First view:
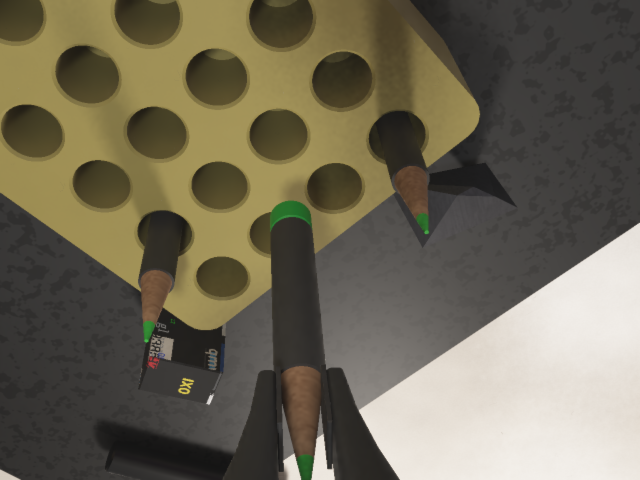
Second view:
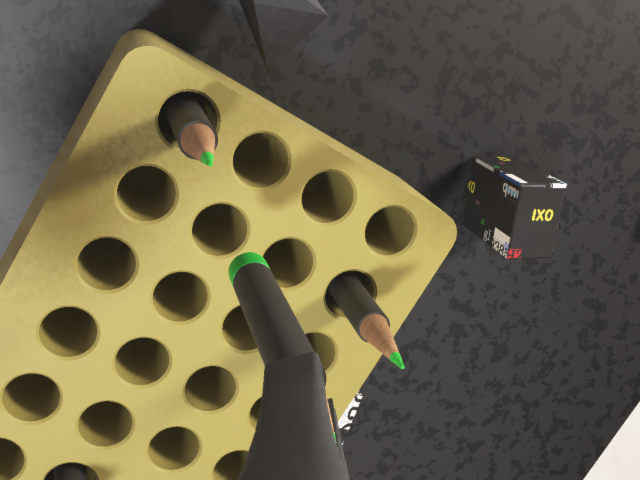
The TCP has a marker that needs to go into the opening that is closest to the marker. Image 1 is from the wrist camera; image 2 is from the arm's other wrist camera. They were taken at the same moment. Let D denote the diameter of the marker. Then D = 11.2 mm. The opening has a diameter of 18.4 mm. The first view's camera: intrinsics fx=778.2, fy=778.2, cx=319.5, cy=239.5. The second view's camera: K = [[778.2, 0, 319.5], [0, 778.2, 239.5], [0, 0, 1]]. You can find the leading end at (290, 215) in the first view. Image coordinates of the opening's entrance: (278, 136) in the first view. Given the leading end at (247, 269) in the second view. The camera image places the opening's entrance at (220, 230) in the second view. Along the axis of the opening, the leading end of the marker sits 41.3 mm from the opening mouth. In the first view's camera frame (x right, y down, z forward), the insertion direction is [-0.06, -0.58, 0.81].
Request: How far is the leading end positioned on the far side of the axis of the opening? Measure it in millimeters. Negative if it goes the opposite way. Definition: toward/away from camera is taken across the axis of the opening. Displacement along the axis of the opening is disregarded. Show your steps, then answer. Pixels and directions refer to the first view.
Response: The first view: leading end at (290, 215), opening at (278, 136)
The second view: leading end at (247, 269), opening at (220, 230)
Let g be the gap along the axis, d the offset away from the first view's camera, and s the offset to the right in the first view
s ≈ 2.2 mm
In the first view it looks 21.6 mm out along the axis: 0.47 g + 0.88 d - 0.01 s = 21.6
In the second view it looks 2.8 mm across the axis (right is positive): 1.0 d + 0.04 s = 2.8
Solving: g = 40.9 mm, d = 2.7 mm
Answer: 2.7
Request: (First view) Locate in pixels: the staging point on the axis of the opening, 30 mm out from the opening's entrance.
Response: (280, 186)
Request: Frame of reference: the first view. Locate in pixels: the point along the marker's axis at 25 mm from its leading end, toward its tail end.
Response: (293, 271)
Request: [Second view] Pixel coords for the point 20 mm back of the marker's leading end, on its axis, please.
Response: (261, 298)
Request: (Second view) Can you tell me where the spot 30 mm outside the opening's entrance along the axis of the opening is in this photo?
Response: (234, 264)
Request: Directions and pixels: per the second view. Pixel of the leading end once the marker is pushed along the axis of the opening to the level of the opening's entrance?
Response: (225, 222)
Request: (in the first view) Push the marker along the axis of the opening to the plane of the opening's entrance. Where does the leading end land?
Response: (286, 143)
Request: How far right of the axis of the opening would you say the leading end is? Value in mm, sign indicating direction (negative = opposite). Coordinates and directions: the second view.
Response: 2.8
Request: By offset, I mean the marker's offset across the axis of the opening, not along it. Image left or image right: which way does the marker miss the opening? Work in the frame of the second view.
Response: Image right
